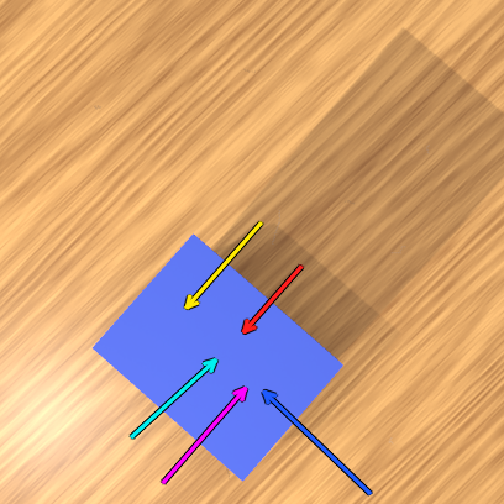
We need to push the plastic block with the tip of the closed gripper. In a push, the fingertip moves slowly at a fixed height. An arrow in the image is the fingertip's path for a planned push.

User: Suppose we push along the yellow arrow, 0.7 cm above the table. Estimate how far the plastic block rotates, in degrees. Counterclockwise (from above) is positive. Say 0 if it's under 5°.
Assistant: 31
